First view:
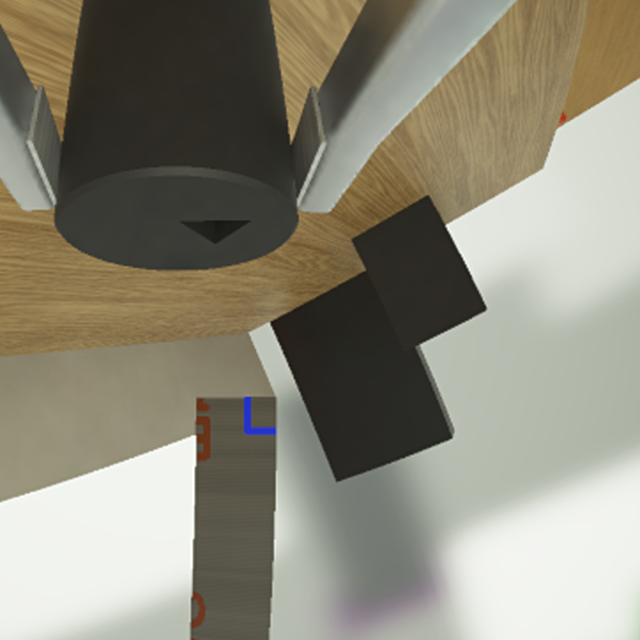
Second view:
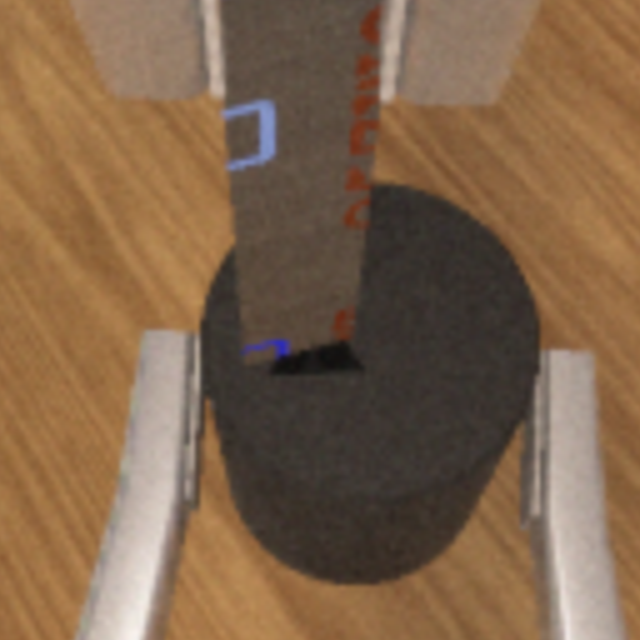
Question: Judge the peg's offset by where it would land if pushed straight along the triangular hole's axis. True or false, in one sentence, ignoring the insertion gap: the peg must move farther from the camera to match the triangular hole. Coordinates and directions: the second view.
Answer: True, it must move farther from the camera.
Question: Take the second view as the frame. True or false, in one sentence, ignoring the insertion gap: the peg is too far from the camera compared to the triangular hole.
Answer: False, it is not too far from the camera.
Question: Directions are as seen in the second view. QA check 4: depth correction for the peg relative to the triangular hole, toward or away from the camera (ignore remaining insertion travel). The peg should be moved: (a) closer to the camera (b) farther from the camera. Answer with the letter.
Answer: b
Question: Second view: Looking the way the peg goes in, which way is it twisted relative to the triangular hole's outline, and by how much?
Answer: Counterclockwise, 15°
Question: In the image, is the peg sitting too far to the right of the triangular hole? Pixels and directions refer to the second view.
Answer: No
